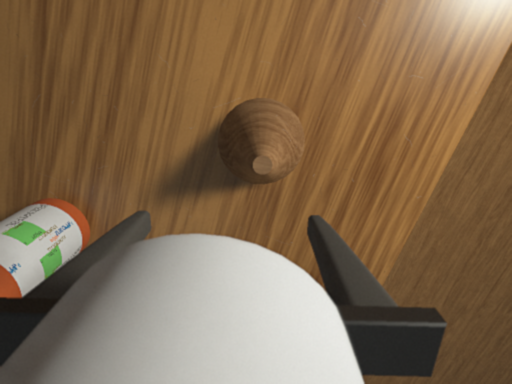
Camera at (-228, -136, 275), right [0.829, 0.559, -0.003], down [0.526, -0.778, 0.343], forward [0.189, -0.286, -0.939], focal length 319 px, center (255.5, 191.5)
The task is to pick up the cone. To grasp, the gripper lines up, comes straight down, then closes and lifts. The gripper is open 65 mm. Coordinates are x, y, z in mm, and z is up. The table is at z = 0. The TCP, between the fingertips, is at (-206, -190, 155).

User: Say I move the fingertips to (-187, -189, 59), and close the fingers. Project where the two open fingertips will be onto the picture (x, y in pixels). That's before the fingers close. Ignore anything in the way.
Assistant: (217, 175) and (308, 177)

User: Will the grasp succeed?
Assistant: No

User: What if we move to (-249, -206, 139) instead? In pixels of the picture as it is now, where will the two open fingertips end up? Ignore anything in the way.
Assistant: (59, 181) and (204, 185)

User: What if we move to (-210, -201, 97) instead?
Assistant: (166, 188) and (276, 191)
